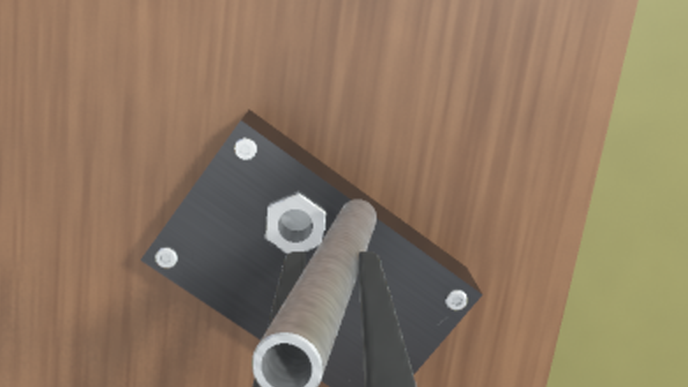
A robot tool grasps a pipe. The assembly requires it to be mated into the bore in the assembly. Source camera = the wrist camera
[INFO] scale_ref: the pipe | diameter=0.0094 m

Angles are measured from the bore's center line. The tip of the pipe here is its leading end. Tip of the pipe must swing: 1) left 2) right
1

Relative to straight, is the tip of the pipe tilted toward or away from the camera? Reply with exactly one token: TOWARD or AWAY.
AWAY

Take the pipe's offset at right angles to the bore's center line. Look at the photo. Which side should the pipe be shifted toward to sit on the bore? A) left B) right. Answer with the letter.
A

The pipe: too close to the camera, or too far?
Too close

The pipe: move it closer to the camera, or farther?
Farther

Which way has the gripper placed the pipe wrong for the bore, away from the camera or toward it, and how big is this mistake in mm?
Toward the camera, 6.2 mm.
